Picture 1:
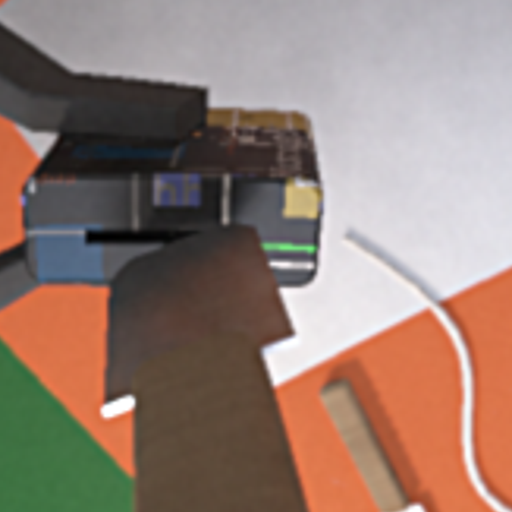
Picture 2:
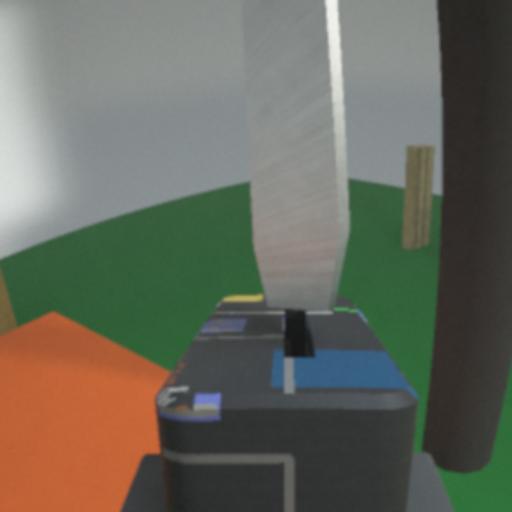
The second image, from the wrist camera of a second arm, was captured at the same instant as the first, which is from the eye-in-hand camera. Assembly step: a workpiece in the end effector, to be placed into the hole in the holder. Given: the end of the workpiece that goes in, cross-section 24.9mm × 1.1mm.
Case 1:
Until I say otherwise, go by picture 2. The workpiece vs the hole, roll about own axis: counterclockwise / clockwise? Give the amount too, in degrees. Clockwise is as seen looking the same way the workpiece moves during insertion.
21.3° counterclockwise
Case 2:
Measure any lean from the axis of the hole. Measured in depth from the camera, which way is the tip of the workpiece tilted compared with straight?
Toward the camera
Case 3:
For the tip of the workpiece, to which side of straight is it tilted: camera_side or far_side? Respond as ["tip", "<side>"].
["tip", "camera_side"]
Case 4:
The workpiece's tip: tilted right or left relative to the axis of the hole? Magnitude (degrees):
3.0° right
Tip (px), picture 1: (180, 241)
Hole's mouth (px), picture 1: (163, 237)
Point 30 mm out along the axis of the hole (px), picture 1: (145, 310)
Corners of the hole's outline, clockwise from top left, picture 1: (84, 229), (243, 231), (243, 247), (84, 244)
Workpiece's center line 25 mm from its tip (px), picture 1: (188, 293)
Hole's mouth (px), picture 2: (296, 327)
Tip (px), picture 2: (296, 308)
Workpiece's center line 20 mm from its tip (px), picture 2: (288, 138)
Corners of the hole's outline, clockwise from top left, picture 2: (284, 307), (306, 307), (316, 358), (283, 357)
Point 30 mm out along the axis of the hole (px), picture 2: (298, 57)
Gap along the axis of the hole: 2 mm
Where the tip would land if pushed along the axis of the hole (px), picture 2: (296, 322)
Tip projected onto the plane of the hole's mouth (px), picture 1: (180, 237)
